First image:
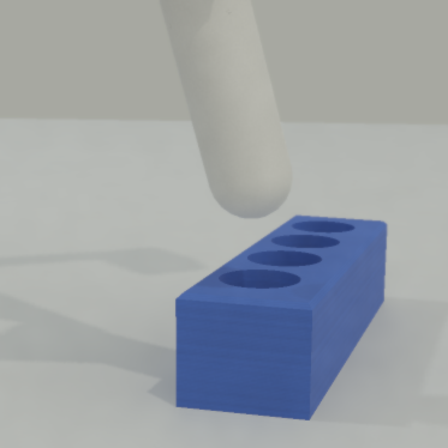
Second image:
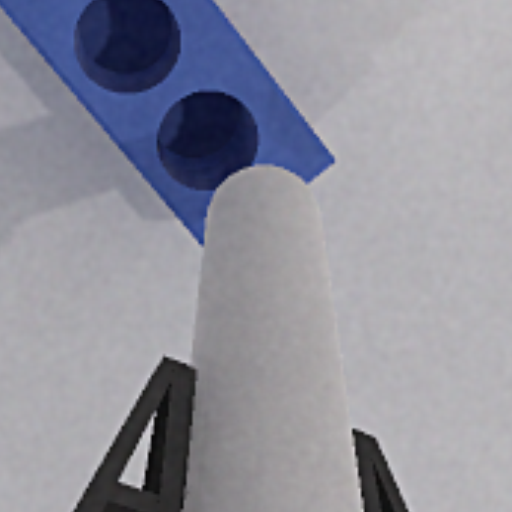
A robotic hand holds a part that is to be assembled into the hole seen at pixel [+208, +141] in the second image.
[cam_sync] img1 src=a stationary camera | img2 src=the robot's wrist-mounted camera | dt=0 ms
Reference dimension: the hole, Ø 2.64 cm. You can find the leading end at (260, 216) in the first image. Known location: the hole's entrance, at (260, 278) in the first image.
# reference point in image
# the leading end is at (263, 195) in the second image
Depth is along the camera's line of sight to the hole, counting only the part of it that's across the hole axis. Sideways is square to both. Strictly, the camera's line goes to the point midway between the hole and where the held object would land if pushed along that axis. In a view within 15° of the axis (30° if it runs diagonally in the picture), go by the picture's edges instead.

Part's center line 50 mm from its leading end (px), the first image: (218, 52)
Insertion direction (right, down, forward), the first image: [-0.04, 0.97, 0.24]
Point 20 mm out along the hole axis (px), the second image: (217, 160)
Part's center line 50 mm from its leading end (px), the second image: (265, 333)
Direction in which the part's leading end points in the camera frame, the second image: [-0.01, -0.35, 0.94]
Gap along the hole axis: 22.6 mm
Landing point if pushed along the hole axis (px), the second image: (248, 170)
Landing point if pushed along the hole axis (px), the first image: (259, 288)
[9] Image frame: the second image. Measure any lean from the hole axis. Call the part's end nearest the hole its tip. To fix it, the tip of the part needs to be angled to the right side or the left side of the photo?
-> It needs to be angled to the left side.
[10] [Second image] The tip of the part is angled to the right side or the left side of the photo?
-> It is angled to the right side.
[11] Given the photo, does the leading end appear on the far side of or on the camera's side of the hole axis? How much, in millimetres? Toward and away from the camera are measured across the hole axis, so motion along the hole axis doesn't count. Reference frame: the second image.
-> Far side, 12.0 mm
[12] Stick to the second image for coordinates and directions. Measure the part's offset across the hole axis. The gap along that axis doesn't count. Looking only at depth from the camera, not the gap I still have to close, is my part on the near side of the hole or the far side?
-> It's on the far side.
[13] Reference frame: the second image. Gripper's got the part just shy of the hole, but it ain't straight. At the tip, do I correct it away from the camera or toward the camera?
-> Away
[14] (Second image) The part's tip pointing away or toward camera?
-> toward
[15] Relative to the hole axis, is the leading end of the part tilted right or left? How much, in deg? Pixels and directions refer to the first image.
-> Right, 15 degrees
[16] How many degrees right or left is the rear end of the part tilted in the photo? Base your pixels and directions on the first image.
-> 15° left.
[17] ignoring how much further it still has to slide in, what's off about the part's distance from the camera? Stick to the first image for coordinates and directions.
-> it's too close
